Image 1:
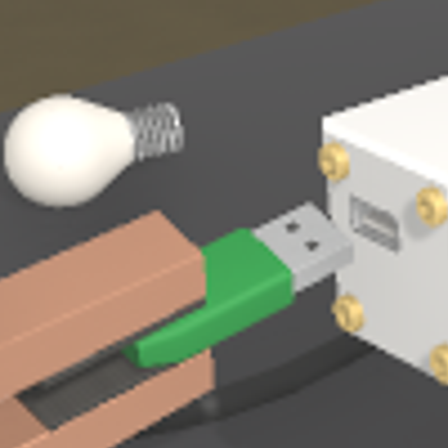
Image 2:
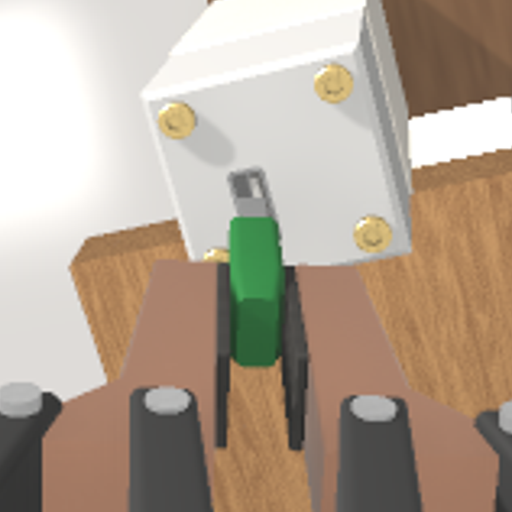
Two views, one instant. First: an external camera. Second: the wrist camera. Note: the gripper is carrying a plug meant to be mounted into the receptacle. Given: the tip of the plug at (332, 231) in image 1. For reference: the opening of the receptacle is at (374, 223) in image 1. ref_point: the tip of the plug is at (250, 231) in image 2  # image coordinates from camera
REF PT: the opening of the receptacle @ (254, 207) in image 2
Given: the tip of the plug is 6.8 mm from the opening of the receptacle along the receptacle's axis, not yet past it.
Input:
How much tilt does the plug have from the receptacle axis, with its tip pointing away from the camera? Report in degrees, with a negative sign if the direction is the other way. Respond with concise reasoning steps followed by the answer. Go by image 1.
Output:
If it were straight, the plug would be seen about 61° from end-on
It's seen about 66° from end-on
Its back end leans 66 - 61 = 5° further from the camera, so its tip points nearer to the camera
Final answer: -5
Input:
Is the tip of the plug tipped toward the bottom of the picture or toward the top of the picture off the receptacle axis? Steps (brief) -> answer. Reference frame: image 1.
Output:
Tip at (332, 231)
20 mm back along its center line: (226, 286)
If it were straight, that would be at (224, 270)
The difference has a component of 15.5 px toward the bottom of the picture
At about 6.43 px/mm, that's 15.5 / 6.43 = 2.4 mm
Its back end leans asin(2.4 / 20) = 7° that way, so its tip points toward the top of the picture
Final answer: up
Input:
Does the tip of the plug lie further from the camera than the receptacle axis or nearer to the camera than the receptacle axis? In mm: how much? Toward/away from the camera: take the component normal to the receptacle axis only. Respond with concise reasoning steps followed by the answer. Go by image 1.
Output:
Image 1: tip at (332, 231), receptacle at (374, 223)
Image 2: tip at (250, 231), receptacle at (254, 207)
Let g be the gap along the axis, d the offset away from image 1's camera, and s the offset downward in image 1
s ≈ -1.1 mm
In image 1 it looks 6.6 mm out along the axis: 0.87 g + 0.49 d = 6.6
In image 2 it looks 0.6 mm across the axis (right is positive): 0.86 d + 0.51 s = 0.6
Solving: g = 6.8 mm, d = 1.4 mm
Final answer: further, 1.4 mm
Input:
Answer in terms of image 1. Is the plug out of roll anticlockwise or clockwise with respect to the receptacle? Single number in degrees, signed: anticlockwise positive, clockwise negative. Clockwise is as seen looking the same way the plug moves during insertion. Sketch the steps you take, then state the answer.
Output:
Across its tip, its midline runs from (310, 211) to (354, 251)
Matched to the receptacle, that would run from (312, 221) to (353, 242)
So it's rolled about 18° clockwise
Final answer: -18
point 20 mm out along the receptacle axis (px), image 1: (268, 262)
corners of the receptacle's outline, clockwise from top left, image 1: (350, 198), (395, 220), (398, 249), (353, 227)
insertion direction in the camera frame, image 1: [0.73, -0.24, 0.63]
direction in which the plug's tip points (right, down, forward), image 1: [0.73, -0.37, 0.57]
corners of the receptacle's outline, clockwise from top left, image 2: (230, 176), (259, 170), (278, 238), (250, 243)
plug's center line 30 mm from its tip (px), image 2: (255, 305)
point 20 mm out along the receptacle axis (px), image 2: (239, 252)
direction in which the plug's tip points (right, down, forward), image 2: [0.02, -0.26, 0.97]
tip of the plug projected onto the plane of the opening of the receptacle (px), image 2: (255, 217)
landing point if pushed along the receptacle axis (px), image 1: (368, 218)
